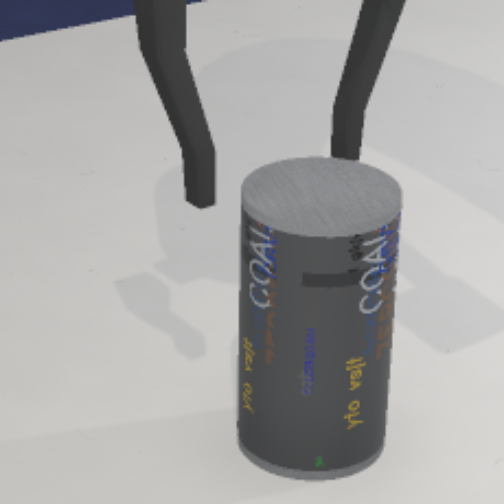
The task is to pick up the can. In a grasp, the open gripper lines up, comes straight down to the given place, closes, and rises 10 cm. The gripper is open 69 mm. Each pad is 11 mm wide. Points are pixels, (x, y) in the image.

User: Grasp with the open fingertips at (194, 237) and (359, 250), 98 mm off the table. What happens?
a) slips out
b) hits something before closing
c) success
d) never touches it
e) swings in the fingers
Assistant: b
